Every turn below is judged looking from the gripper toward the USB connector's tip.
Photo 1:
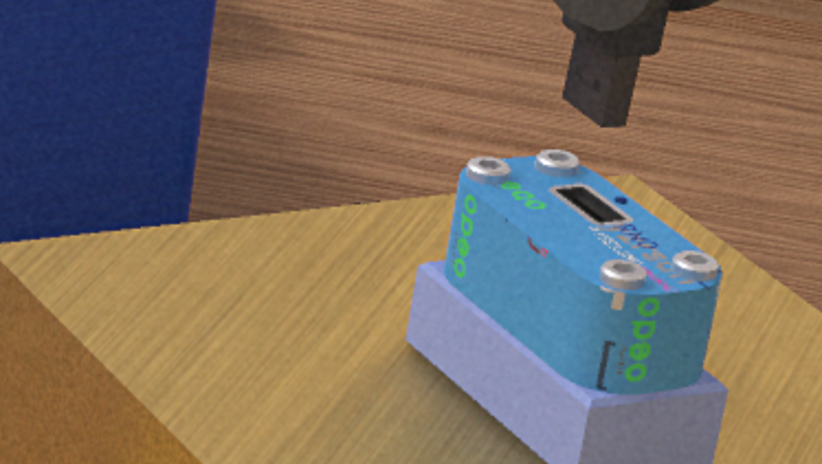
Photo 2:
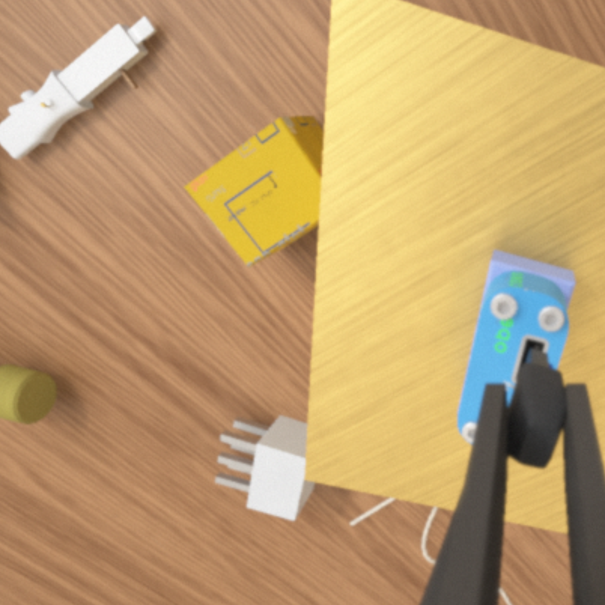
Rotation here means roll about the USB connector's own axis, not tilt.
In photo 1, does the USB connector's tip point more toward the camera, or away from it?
away
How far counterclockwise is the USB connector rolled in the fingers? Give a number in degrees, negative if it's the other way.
-16.7
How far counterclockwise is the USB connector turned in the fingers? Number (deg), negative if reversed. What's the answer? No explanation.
-16.7
